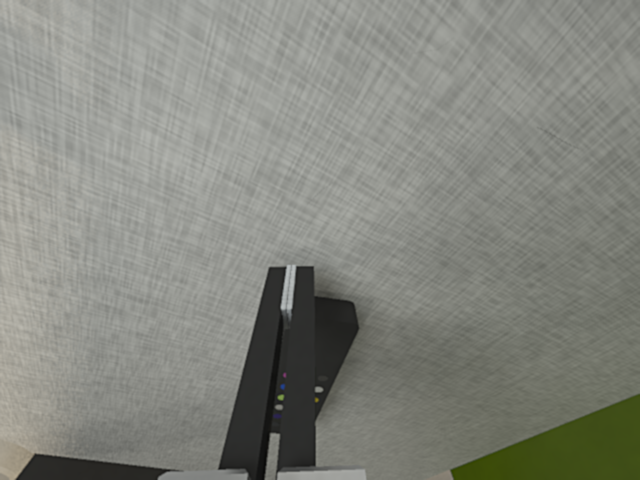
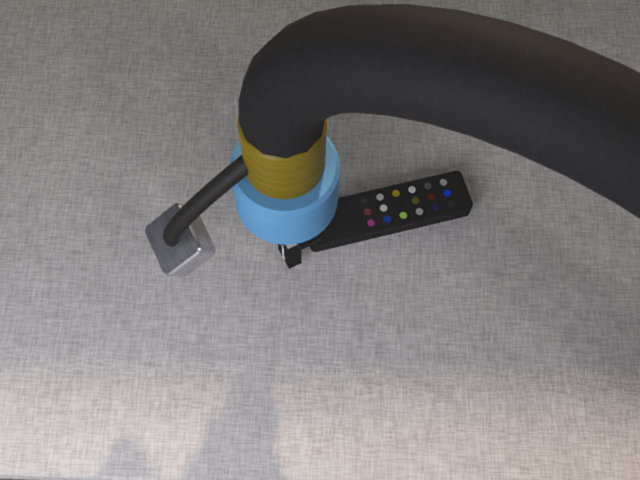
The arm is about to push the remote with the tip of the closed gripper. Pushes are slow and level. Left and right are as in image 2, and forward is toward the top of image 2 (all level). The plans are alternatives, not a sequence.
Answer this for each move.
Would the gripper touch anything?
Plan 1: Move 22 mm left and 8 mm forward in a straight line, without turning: No.
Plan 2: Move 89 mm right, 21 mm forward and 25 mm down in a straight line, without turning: Yes.
